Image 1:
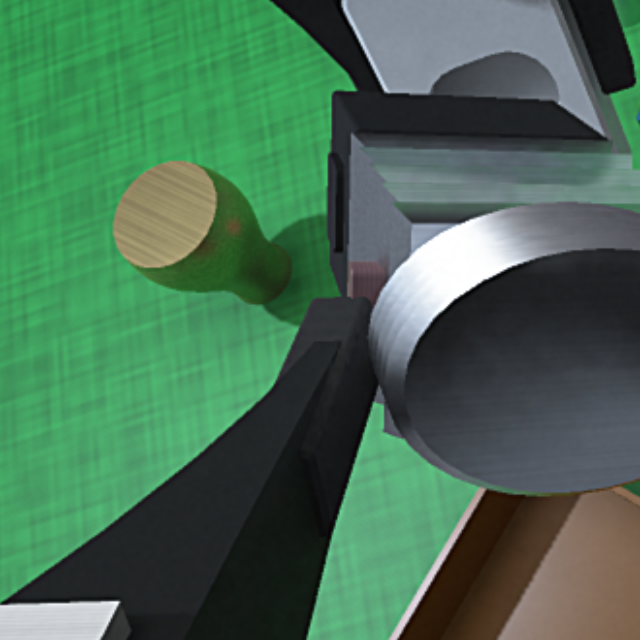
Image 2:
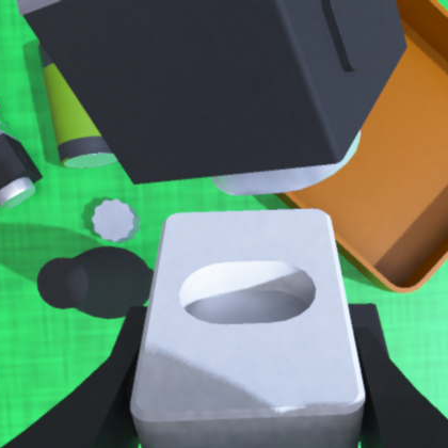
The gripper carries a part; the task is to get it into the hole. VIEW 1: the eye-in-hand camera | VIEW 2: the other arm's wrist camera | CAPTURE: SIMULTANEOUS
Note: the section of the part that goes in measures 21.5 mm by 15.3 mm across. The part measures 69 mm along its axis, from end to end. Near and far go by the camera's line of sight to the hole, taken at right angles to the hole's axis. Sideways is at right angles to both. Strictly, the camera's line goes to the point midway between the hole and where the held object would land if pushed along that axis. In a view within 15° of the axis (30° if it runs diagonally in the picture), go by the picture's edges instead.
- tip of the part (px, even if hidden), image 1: (434, 170)
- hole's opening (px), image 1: (493, 105)
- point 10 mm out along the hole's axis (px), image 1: (486, 129)
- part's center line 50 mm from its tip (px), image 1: (531, 296)
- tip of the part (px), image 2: (285, 159)
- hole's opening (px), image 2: (247, 290)
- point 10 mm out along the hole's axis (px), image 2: (245, 238)
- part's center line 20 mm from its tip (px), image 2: (218, 8)
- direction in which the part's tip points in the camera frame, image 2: [0.38, 0.67, 0.64]
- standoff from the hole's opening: 23.2 mm
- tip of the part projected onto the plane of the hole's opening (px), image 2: (285, 294)
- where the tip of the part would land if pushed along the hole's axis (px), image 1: (455, 110)

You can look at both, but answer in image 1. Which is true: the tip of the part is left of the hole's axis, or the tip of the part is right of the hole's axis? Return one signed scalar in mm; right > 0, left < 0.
-5.4

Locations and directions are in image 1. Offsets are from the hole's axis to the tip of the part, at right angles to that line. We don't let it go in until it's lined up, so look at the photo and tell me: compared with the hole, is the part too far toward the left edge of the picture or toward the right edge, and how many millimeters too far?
Toward the left edge, 5.4 mm

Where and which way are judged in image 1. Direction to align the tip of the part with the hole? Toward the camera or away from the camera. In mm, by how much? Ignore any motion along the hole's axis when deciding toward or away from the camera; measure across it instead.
toward, 2.9 mm

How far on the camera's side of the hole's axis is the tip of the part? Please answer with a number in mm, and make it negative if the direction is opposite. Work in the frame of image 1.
-2.9

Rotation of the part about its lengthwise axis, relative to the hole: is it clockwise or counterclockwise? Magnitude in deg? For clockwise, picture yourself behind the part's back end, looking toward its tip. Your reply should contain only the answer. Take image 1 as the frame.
clockwise, 28°

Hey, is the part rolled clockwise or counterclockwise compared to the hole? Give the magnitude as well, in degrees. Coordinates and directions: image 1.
clockwise, 28°

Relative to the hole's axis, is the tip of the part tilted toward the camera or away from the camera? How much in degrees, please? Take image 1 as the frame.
away, 15°

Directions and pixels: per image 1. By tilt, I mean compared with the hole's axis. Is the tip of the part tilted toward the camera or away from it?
away

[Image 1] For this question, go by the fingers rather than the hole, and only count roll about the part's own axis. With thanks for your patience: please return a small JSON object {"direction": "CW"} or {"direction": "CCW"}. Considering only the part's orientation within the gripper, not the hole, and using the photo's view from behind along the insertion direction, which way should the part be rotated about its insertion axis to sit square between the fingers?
{"direction": "CCW"}

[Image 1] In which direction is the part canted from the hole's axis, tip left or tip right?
left

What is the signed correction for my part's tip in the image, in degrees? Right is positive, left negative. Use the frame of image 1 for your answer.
16°

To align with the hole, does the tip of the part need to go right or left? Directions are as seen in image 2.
left

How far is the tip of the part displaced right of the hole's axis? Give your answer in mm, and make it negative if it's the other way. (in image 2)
6.0

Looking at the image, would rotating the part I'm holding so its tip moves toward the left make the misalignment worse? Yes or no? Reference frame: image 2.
No

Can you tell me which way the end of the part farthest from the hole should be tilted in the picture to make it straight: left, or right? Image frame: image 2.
Right
